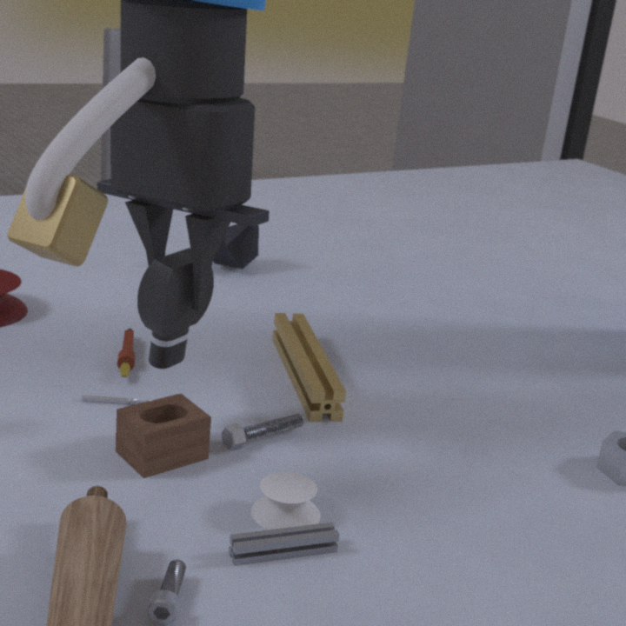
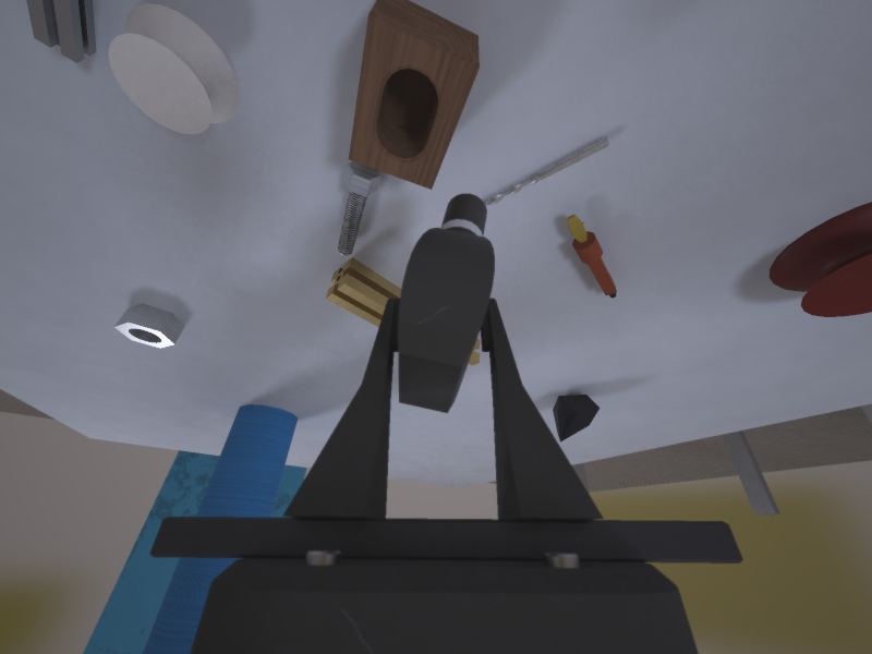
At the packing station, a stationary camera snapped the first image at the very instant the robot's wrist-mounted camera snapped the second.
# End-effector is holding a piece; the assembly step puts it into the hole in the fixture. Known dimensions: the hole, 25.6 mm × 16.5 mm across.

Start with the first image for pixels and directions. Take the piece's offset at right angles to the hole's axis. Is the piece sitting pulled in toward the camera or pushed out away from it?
Pushed out away from the camera, 32 mm.

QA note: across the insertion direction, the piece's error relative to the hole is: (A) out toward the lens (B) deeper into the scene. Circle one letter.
B

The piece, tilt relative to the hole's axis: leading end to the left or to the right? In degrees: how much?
Left, 4 degrees

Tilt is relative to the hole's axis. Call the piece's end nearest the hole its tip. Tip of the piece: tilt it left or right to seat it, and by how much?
Right by 4°

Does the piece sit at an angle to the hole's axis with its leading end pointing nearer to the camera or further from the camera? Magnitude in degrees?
Further, 7 degrees

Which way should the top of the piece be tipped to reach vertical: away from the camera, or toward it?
away

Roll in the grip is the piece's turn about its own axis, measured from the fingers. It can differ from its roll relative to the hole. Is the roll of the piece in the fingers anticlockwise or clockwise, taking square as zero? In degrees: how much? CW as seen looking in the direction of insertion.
Clockwise, 6 degrees

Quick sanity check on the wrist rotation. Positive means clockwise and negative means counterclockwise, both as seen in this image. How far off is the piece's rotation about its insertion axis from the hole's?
-15°

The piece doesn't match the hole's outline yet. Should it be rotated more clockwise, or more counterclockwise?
It should be rotated more clockwise.
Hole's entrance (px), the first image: x=164, y=412
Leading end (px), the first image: x=166, y=360
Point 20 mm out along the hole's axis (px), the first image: x=165, y=378
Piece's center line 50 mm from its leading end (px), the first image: x=177, y=279
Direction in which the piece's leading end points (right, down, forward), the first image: [-0.19, 0.86, 0.47]
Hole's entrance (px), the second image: x=406, y=119
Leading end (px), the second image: x=464, y=221
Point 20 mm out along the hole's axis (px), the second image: x=397, y=155
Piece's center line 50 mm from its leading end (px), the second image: x=436, y=342
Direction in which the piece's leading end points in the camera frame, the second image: [0.19, -0.79, 0.58]
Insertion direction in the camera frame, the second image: [0.06, -0.83, 0.55]
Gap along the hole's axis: 15 mm
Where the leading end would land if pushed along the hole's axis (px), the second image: x=465, y=195
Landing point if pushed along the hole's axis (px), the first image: x=165, y=384

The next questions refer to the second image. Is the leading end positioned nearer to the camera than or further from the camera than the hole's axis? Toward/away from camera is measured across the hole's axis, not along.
Further
